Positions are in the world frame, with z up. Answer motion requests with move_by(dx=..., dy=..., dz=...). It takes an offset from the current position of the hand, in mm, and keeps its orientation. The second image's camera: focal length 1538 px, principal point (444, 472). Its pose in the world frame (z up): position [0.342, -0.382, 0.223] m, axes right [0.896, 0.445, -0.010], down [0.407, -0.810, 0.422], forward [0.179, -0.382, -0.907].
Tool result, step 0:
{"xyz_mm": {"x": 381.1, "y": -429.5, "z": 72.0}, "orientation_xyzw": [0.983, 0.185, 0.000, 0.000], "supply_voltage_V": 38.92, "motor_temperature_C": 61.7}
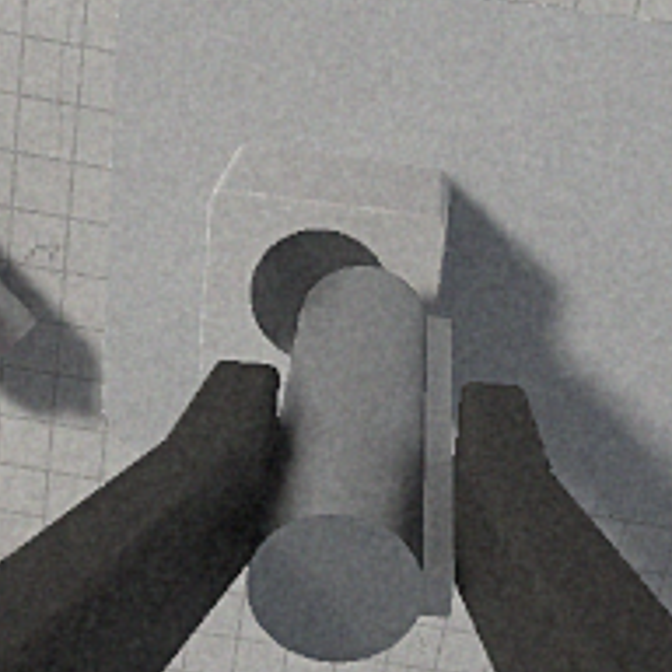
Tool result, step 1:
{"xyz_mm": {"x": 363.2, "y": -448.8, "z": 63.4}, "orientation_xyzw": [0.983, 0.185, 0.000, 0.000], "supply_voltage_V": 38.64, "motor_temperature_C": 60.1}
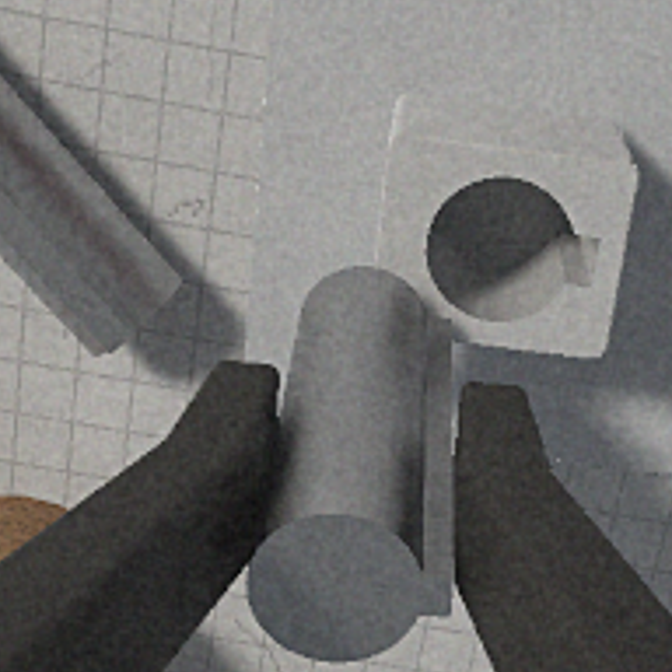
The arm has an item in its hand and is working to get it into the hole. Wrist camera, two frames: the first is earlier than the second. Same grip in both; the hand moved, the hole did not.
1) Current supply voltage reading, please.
38.64 V
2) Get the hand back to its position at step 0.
move_by(dx=17.9, dy=19.3, dz=8.6)
